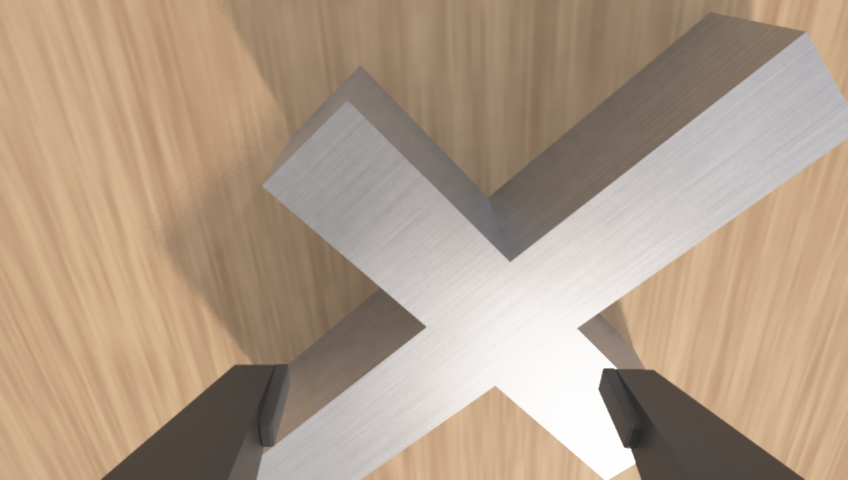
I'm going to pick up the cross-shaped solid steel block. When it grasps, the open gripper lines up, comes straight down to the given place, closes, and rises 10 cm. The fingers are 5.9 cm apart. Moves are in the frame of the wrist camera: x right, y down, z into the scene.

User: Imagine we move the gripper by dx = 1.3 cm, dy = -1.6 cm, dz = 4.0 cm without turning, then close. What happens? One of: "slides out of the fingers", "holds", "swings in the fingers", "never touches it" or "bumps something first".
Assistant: holds

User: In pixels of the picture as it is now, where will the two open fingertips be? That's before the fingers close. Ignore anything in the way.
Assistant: (376, 274) and (600, 279)

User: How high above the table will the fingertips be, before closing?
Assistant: 1.3 cm

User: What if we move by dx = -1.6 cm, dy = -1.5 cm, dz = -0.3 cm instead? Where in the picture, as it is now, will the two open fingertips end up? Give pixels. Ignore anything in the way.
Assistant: (197, 296) and (518, 301)

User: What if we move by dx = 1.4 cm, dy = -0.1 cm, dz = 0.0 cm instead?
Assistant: (362, 370) and (670, 374)

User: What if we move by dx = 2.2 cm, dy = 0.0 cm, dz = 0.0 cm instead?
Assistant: (408, 374) and (714, 377)

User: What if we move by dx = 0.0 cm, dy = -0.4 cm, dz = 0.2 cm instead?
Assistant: (291, 352) and (596, 356)
